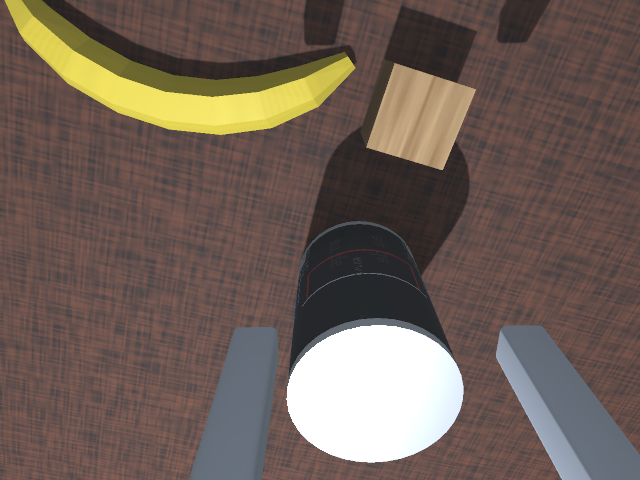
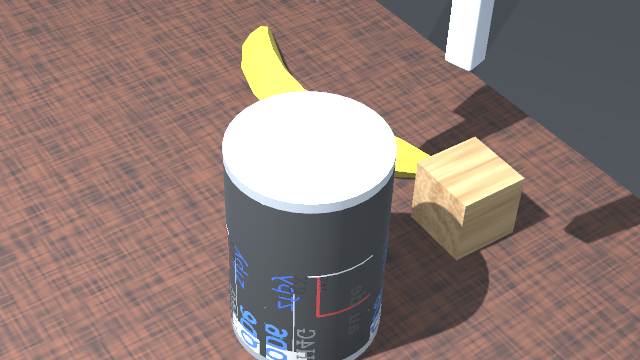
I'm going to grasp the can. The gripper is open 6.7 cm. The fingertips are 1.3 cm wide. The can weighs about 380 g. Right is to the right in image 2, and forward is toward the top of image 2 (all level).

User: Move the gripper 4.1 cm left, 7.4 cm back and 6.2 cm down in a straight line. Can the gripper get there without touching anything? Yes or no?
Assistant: No
